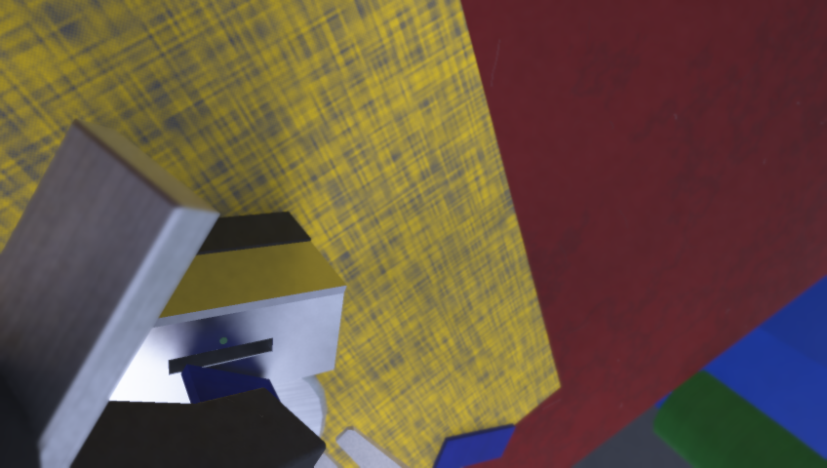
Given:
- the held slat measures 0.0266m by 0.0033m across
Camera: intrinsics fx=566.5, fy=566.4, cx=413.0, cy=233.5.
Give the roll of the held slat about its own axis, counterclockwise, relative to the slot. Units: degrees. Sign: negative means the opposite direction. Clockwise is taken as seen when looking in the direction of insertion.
-29
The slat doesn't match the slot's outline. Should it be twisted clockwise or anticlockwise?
anticlockwise
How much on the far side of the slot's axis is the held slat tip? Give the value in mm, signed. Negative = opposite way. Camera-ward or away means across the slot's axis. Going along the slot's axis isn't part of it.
6.6
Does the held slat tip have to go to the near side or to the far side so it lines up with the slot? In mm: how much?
near side, 6.6 mm
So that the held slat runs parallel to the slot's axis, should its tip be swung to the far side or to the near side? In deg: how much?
far side, 1 degree
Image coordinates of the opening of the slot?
[223, 355]
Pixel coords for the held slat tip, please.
[227, 376]
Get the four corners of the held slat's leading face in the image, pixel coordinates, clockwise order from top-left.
[186, 363], [269, 378], [263, 387], [180, 373]
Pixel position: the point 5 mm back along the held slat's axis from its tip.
[232, 387]
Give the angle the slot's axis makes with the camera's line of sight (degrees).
42 degrees
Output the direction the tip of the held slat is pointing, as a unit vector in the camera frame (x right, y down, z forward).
[-0.51, -0.47, 0.72]
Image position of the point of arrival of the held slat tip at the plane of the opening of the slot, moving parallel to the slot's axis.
[226, 373]
